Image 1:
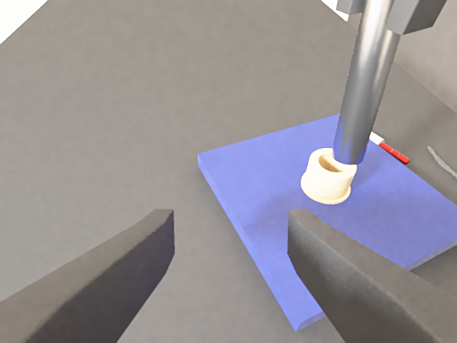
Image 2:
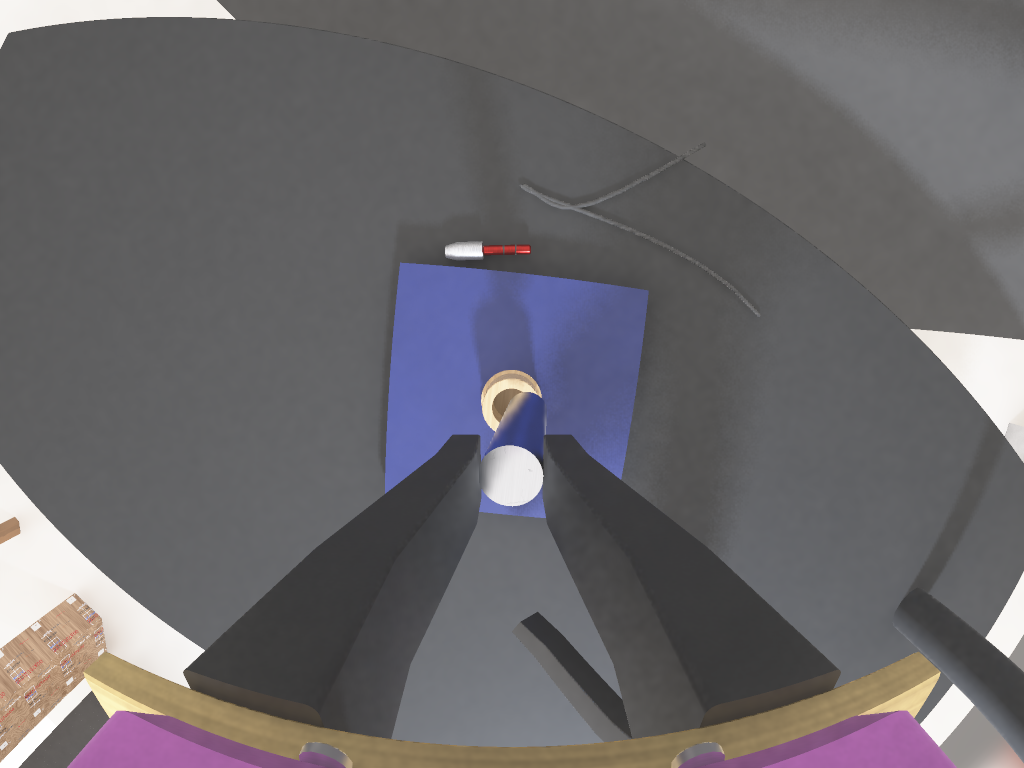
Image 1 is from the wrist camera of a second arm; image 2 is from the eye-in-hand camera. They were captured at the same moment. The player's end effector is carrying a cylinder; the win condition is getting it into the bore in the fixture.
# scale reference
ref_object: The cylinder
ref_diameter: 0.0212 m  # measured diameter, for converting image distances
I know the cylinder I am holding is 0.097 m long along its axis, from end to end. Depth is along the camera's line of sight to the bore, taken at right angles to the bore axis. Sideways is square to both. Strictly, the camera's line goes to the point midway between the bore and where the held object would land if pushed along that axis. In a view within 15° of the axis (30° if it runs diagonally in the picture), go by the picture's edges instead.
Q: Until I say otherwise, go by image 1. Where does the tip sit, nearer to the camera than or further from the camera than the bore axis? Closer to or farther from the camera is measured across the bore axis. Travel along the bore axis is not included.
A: Nearer
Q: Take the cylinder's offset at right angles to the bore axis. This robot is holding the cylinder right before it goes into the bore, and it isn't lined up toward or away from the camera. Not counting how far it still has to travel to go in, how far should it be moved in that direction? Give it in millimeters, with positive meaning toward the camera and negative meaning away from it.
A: -4.0 mm
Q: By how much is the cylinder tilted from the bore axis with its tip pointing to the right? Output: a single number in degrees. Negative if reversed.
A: 5
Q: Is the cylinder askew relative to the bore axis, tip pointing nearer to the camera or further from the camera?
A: Nearer
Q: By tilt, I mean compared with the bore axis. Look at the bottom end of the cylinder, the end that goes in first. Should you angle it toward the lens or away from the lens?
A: away
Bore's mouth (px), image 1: (333, 162)
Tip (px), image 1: (347, 156)
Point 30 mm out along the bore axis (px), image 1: (344, 128)
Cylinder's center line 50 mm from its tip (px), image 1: (365, 86)
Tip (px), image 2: (527, 411)
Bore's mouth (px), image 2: (511, 407)
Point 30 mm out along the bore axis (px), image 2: (511, 419)
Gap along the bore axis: 12.3 mm
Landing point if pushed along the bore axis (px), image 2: (526, 406)
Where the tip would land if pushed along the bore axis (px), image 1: (342, 169)
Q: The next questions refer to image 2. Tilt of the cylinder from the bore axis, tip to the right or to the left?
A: Right
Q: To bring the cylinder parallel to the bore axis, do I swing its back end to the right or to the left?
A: Right
